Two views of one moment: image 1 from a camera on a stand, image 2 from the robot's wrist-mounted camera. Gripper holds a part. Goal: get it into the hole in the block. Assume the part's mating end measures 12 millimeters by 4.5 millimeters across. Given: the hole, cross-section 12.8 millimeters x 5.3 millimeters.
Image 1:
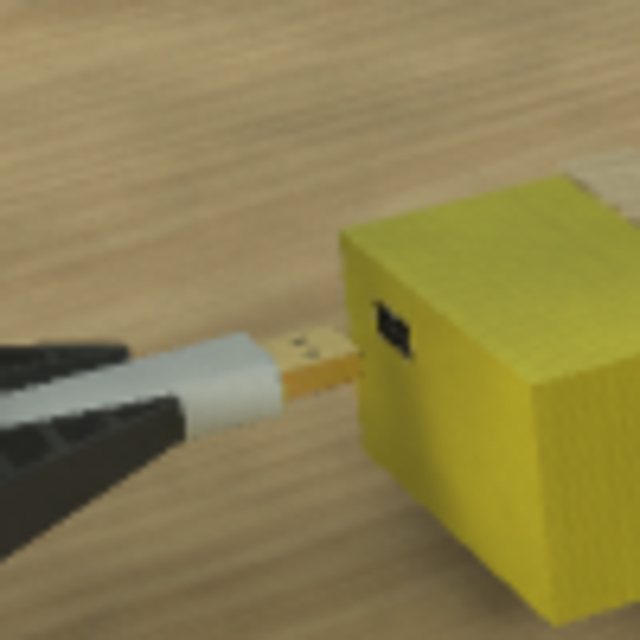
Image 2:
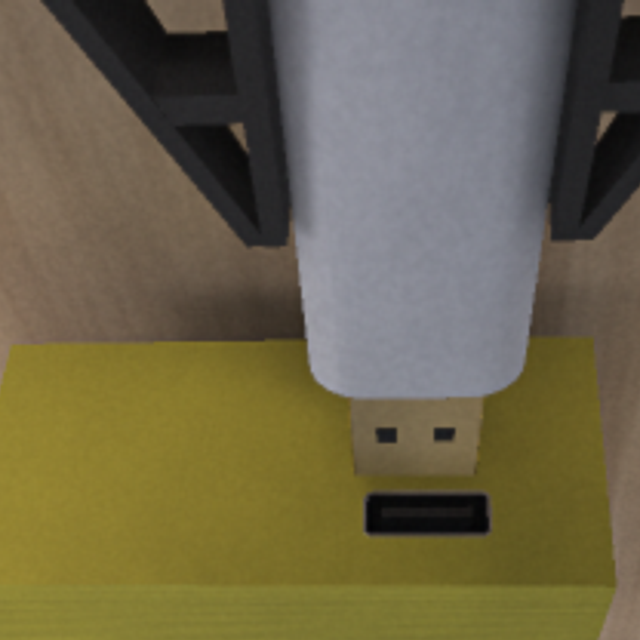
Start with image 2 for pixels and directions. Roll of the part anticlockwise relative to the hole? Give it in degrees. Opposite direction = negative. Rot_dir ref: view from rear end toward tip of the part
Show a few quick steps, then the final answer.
Across its tip, its midline runs from (354, 459) to (476, 459)
Matched to the hole, that would run from (354, 459) to (476, 459)
So it's rolled about 0°
Answer: 0

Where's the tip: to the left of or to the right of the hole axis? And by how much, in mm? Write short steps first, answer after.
Tip at (414, 459), hole at (427, 514)
Gap along the axis ≈ 7.4 mm
Pushed straight in, it lands at (414, 508)
Its miss has a component of 13.0 px to the left
Scale that way ≈ 9.51 px/mm
Offset = 13.0 / 9.51 = 1.4 mm
Answer: Left, 1.4 mm

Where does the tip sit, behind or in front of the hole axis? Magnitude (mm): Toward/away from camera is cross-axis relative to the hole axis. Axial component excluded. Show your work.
Image 2: tip at (414, 459), hole at (427, 514)
Image 1: tip at (346, 351), hole at (393, 329)
Let g be the gap along the axis, d the offset away from image 2's camera, and s the offset to the right in image 2
s ≈ -1.4 mm
In image 2 it looks 5.2 mm out along the axis: 0.63 g + 0.78 d + 0.01 s = 5.2
In image 1 it looks 6.8 mm out along the axis: 0.95 g + 0.12 d + 0.28 s = 6.8
Solving: g = 7.5 mm, d = 0.6 mm
Answer: Behind, 0.6 mm
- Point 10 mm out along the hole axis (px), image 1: (325, 347)
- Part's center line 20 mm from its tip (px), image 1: (206, 388)
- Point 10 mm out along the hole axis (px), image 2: (429, 446)
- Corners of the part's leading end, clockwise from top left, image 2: (355, 442), (475, 441), (476, 477), (353, 477)
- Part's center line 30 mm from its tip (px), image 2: (419, 159)
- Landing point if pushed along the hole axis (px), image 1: (397, 337)
